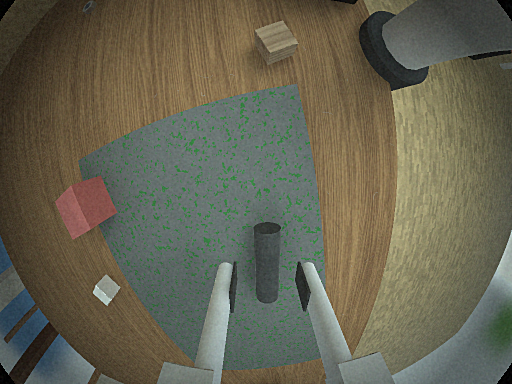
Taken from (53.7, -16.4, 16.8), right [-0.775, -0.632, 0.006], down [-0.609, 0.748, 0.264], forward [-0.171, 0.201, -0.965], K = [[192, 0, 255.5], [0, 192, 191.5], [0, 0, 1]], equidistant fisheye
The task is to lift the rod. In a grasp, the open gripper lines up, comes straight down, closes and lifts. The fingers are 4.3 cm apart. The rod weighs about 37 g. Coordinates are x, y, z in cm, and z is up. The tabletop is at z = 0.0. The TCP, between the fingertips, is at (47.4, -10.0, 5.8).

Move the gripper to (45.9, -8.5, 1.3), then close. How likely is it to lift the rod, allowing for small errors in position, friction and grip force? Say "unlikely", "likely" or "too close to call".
likely

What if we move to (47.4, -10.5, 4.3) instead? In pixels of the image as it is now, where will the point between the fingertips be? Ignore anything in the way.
(269, 256)

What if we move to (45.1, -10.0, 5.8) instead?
(289, 284)

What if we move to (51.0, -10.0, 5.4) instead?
(227, 242)
